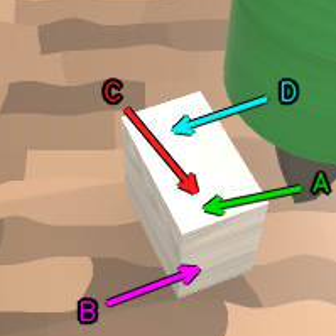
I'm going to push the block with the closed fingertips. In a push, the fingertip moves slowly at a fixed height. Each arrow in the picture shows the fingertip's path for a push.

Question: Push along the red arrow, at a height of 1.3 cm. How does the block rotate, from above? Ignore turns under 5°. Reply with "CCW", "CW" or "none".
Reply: CW
